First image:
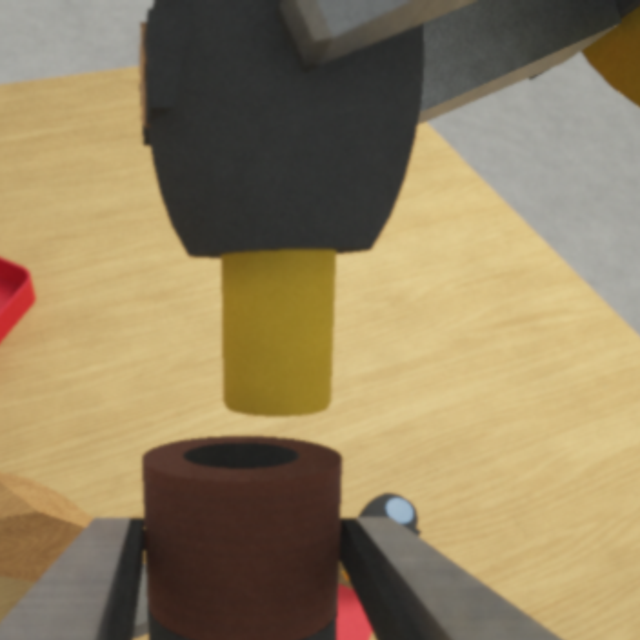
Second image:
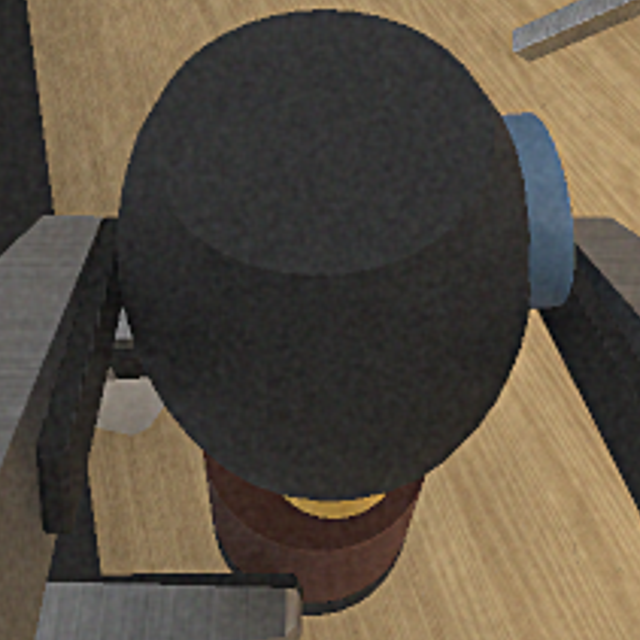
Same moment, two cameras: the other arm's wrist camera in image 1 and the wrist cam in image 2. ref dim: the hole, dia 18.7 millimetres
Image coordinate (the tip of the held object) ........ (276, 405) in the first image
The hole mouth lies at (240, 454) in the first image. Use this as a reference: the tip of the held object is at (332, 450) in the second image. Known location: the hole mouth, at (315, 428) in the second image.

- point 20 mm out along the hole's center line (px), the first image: (240, 328)
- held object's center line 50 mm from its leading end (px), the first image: (280, 54)
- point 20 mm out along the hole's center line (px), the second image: (321, 362)
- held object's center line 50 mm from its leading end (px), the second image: (323, 230)
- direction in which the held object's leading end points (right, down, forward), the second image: [0.06, 0.68, 0.73]
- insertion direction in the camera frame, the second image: [0.00, 0.67, 0.74]
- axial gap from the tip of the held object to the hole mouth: 7.5 mm
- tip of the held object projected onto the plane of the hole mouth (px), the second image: (330, 472)
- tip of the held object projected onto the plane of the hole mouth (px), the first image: (275, 451)
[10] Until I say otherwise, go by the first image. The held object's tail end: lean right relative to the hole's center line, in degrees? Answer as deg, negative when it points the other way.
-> 0
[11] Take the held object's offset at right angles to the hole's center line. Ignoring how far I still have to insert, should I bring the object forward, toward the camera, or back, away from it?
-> I should bring it forward.
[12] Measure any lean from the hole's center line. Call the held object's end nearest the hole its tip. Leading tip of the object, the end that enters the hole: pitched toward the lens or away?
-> Away
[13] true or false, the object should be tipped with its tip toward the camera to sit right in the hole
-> true
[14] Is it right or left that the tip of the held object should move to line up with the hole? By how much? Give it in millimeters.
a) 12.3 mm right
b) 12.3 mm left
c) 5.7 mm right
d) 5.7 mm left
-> d
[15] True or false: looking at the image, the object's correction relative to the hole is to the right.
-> False
